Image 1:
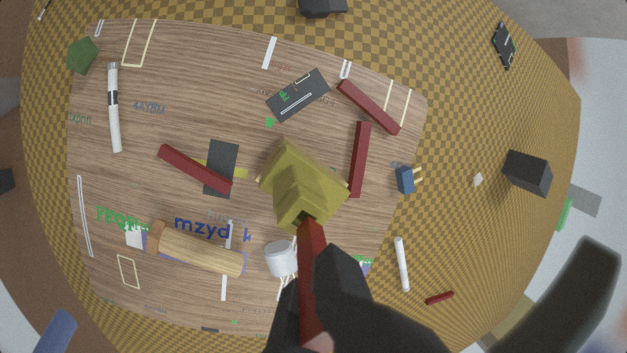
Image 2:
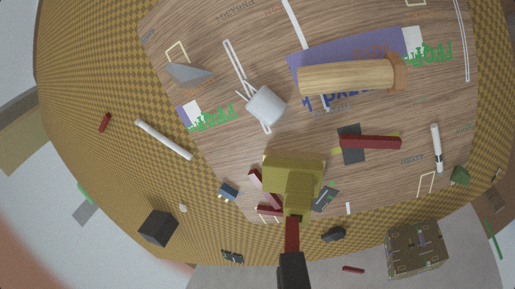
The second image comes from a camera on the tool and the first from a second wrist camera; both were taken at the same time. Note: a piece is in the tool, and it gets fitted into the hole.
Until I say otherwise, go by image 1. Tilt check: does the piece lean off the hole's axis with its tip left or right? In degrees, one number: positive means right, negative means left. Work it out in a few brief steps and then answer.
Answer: Tip at (309, 227)
50 mm back along its center line: (319, 299)
If it were straight, that would be at (331, 304)
The difference has a component of 10.5 px left
At about 2.9 px/mm, that's 10.5 / 2.9 = 3.6 mm
Its back end leans asin(3.6 / 50) = 4° that way, so its tip points right
So: +4

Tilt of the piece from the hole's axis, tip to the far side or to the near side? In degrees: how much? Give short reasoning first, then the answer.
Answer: Tip at (309, 227)
50 mm back along its center line: (319, 299)
If it were straight, that would be at (331, 304)
The difference has a component of 7.4 px to the near side
At about 1.59 px/mm, that's 7.4 / 1.59 = 4.7 mm
Its back end leans asin(4.7 / 50) = 5° that way, so its tip points to the far side
So: 5° to the far side

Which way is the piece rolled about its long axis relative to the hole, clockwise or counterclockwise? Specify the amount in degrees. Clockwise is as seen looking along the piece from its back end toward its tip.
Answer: 2° clockwise

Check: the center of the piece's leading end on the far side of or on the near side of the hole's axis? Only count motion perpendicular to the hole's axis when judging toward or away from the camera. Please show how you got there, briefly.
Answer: Image 1: tip at (309, 227), hole at (304, 221)
Image 2: tip at (291, 220), hole at (296, 218)
Let g be the gap along the axis, d the offset away from image 1's camera, and s the offset to the right in image 1
s ≈ 1.8 mm
In image 1 it looks 4.2 mm out along the axis: 0.55 g + 0.83 d - 0.01 s = 4.2
In image 2 it looks 2.0 mm out along the axis: 0.76 g - 0.43 d + 0.48 s = 2.0
Solving: g = 3.2 mm, d = 3.0 mm
So: Far side
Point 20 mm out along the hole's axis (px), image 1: (310, 244)
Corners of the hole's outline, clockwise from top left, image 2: (290, 213), (303, 215), (301, 222), (289, 221)
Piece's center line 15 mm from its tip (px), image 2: (291, 235)
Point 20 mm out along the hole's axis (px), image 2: (293, 238)
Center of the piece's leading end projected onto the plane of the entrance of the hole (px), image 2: (292, 217)
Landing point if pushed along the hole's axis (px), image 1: (308, 224)

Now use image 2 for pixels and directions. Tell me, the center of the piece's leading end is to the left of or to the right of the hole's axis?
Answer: Left

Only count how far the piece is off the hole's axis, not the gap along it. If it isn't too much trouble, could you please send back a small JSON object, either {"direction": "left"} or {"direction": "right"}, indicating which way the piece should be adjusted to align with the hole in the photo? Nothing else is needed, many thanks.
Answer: {"direction": "right"}
